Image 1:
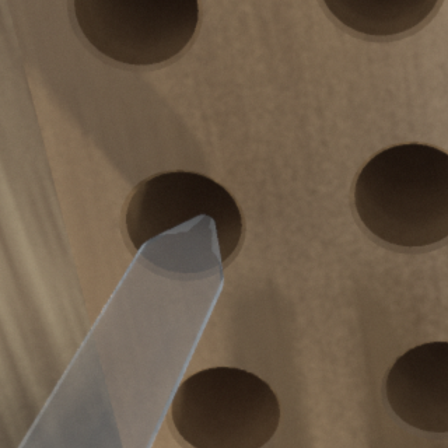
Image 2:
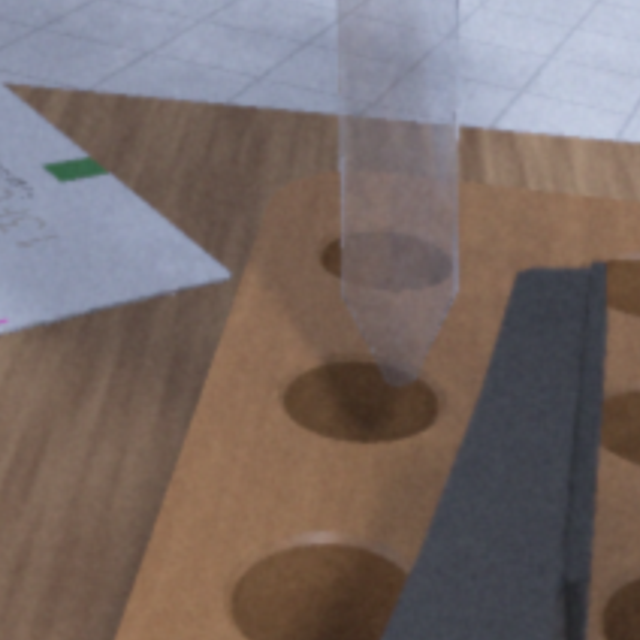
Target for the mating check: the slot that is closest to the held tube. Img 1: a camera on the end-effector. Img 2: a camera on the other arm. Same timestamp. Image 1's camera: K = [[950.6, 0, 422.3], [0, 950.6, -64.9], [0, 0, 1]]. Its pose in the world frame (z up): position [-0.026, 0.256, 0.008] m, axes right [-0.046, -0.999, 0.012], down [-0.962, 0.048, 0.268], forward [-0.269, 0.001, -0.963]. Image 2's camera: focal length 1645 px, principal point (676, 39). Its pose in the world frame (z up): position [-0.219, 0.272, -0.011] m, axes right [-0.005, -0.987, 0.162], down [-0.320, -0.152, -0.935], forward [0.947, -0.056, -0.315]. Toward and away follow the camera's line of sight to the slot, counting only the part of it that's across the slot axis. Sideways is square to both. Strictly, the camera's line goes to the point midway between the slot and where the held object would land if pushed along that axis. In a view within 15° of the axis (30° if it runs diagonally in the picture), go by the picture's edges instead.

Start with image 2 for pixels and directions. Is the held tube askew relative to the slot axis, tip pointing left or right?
right
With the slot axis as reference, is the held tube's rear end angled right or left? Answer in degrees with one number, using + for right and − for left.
-6.4
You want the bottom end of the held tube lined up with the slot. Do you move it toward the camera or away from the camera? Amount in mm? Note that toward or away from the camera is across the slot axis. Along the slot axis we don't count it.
toward, 0.8 mm
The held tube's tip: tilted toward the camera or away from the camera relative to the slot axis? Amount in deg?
away, 1.4 deg
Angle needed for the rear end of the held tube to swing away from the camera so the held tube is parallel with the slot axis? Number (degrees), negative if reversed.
1.4
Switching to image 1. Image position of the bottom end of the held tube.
(204, 223)
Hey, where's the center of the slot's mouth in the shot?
(182, 226)
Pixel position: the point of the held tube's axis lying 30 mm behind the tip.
(98, 426)
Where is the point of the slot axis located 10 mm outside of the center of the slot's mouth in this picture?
(161, 277)
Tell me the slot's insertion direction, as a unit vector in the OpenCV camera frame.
[-0.01, -0.27, 0.96]
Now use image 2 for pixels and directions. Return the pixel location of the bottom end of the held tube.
(400, 378)
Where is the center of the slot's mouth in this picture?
(362, 395)
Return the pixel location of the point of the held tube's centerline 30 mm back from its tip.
(398, 71)
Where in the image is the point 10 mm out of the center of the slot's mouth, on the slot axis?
(374, 297)
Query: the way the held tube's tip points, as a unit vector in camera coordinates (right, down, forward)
[-0.05, 0.93, 0.35]
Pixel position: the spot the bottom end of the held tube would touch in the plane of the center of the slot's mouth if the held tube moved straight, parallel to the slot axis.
(398, 393)
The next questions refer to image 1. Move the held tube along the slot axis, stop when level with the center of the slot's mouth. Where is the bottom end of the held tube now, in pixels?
(207, 216)
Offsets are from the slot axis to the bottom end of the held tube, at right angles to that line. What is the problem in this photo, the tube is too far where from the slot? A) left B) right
B
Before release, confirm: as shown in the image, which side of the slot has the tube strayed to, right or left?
Right
